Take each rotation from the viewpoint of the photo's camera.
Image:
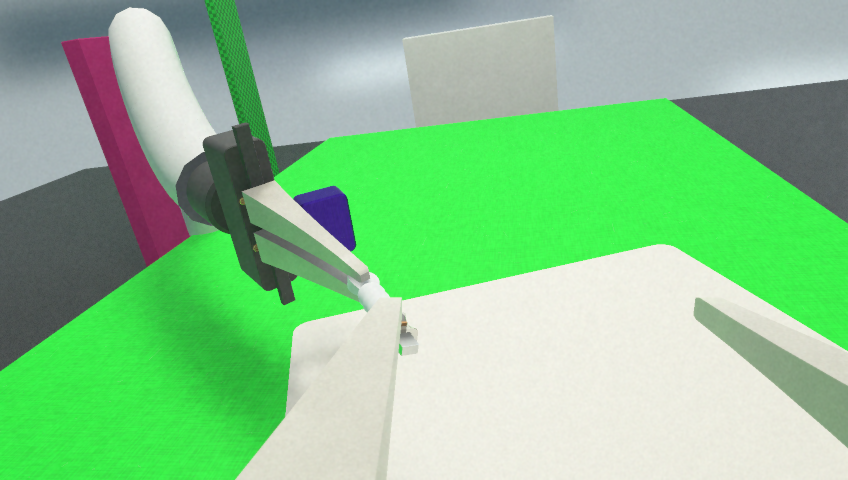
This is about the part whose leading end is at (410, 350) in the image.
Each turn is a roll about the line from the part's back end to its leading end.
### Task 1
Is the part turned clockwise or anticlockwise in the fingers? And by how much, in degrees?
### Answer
clockwise, 14°
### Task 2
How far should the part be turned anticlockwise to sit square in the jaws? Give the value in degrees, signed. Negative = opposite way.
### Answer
14
